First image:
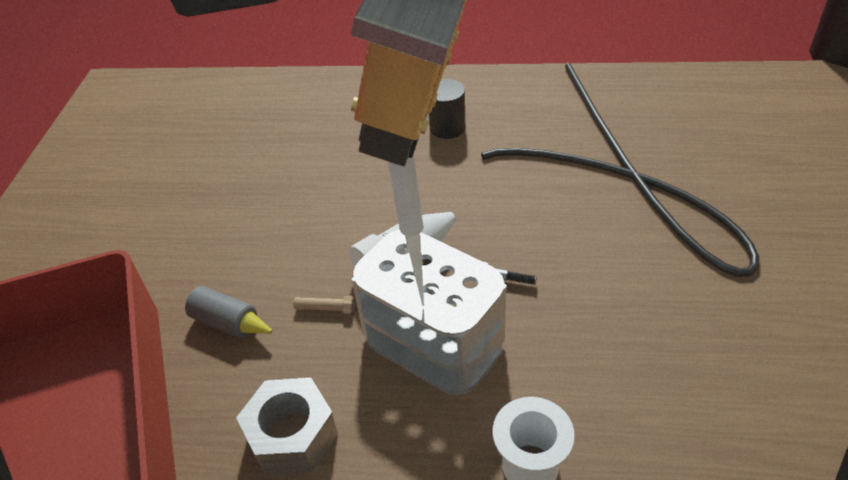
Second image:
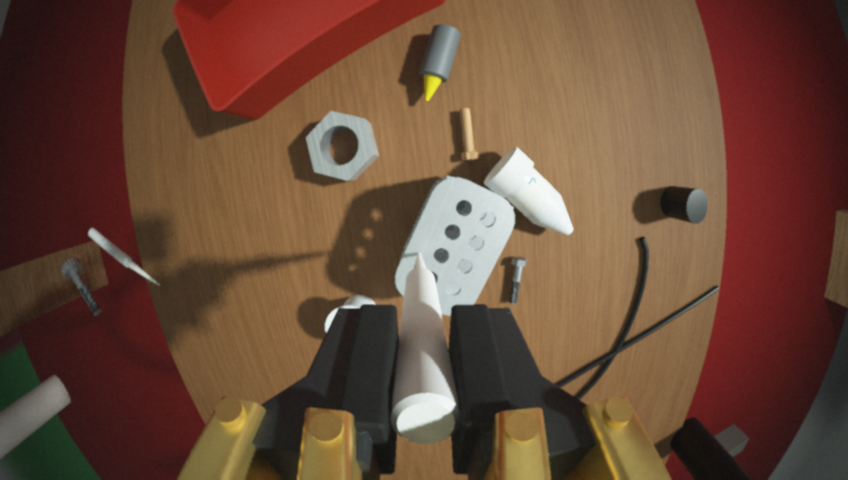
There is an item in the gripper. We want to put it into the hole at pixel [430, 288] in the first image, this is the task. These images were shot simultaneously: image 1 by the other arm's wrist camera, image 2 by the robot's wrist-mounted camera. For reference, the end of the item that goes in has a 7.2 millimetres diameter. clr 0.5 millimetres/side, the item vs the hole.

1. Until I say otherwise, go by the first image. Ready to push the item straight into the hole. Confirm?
No. Swing the item's tail end 2° toward the viewer, pivoting on its leading end. Move the item 4.3 mm to the right and 10.5 mm away from the viewer. Then slide it straight in.
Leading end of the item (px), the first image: [423, 305]
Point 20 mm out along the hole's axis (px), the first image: [428, 260]
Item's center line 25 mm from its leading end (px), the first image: [417, 267]
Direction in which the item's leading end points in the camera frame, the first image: [0.10, 0.72, 0.69]
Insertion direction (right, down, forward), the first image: [0.06, 0.69, 0.72]
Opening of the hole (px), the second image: [441, 255]
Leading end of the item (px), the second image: [419, 254]
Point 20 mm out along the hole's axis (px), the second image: [443, 267]
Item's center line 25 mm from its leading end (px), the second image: [419, 265]
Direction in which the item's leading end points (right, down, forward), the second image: [-0.02, -0.16, 0.99]
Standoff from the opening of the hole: 1.1 mm
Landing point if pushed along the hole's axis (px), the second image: [419, 253]
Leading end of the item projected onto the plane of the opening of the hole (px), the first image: [423, 306]

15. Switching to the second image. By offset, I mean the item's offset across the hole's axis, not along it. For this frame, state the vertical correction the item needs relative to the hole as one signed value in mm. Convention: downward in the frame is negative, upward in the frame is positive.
-1.3 mm

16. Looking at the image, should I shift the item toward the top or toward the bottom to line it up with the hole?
Shift it toward the bottom of the image.
